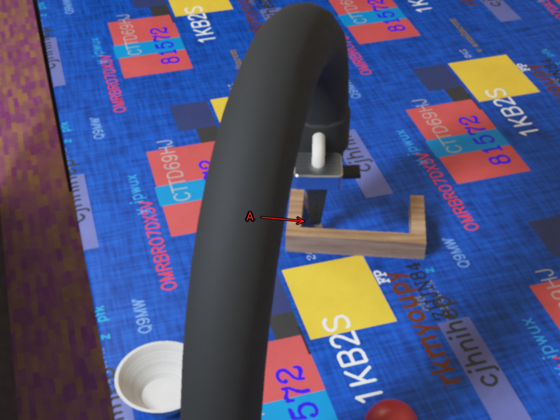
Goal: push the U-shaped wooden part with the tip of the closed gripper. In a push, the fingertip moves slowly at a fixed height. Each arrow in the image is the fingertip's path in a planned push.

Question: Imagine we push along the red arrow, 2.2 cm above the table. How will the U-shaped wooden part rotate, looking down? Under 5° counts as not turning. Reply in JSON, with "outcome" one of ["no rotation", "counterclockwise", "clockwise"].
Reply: {"outcome": "no rotation"}
